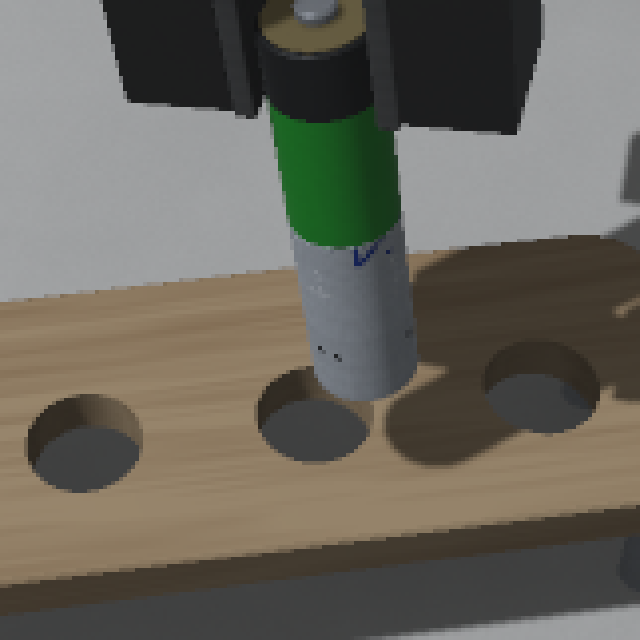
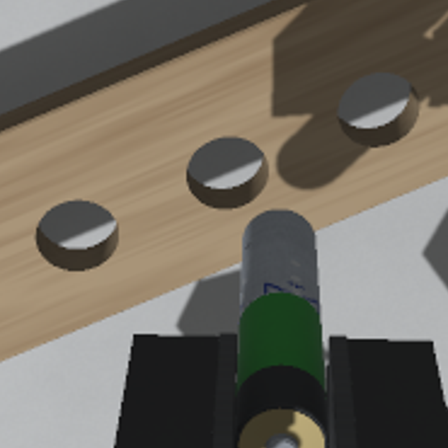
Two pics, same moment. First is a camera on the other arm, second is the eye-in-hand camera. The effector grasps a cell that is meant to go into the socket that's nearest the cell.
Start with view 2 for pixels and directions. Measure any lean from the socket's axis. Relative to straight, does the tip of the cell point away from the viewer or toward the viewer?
away
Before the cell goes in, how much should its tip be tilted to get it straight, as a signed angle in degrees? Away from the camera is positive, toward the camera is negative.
-4°
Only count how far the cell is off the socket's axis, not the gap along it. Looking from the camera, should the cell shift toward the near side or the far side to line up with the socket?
Near side
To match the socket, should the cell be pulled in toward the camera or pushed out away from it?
Pulled in
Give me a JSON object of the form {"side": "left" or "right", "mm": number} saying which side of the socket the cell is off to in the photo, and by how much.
{"side": "right", "mm": 5}
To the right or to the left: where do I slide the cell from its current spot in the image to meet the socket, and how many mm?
To the left, 5 mm
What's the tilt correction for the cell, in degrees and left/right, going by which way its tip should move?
7° left
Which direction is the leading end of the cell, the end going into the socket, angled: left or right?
right
